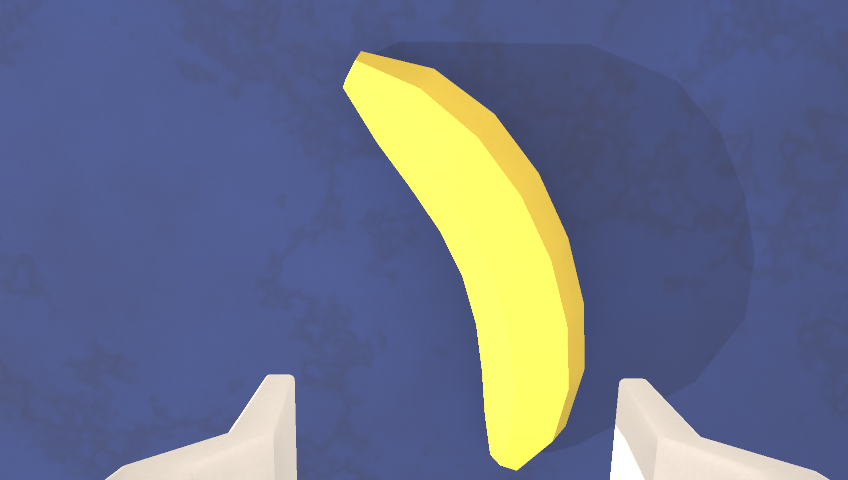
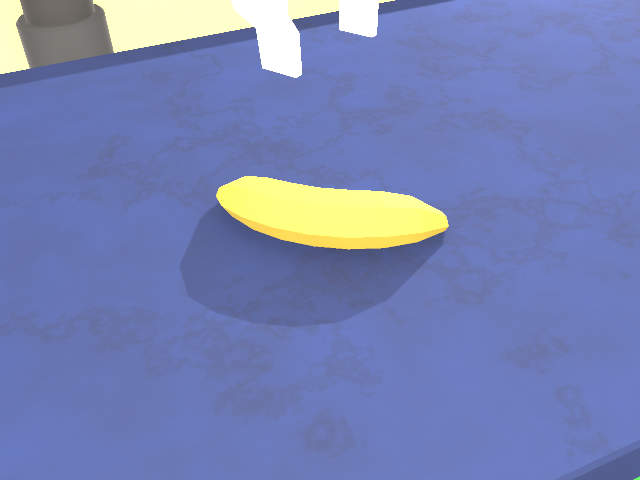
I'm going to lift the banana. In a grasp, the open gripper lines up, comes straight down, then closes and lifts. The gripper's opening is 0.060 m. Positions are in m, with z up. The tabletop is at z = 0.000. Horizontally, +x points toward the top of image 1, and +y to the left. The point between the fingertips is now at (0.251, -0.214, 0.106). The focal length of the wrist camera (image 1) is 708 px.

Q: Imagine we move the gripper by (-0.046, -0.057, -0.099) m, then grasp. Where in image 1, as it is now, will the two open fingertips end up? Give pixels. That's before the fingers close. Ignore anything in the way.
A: (514, 408) and (689, 410)

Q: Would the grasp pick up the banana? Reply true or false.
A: false
